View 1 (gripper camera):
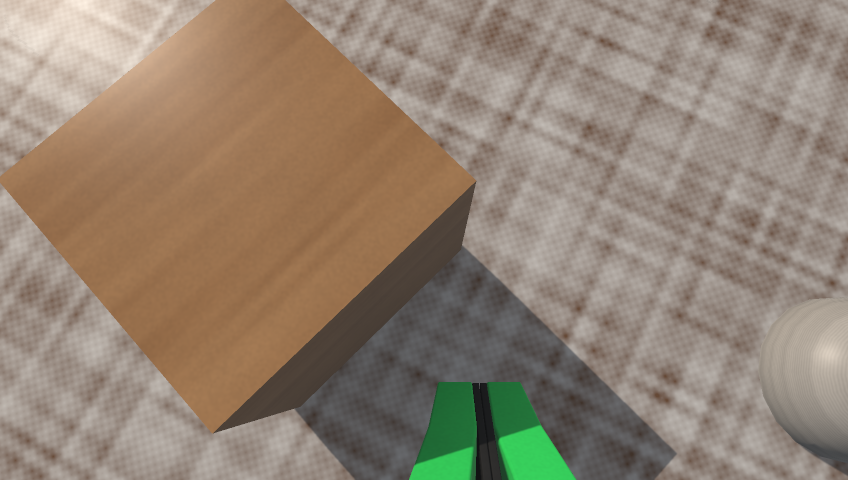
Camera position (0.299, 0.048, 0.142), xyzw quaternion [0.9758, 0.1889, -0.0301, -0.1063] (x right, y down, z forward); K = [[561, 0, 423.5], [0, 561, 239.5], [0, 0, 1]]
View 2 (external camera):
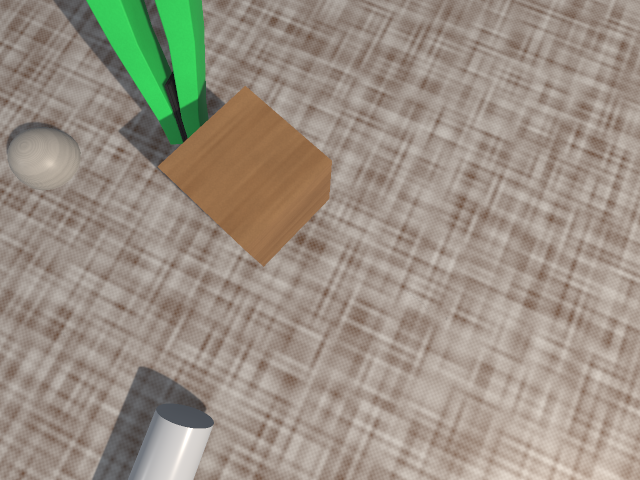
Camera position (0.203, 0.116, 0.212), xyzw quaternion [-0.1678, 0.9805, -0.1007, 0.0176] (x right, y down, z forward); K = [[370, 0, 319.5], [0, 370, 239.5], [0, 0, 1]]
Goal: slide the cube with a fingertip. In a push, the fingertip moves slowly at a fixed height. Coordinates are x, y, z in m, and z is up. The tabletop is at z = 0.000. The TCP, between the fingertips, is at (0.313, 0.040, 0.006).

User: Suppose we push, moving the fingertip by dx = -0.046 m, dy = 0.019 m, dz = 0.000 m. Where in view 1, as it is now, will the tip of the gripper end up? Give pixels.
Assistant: (329, 274)

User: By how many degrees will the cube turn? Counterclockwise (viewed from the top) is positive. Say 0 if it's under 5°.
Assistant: 0
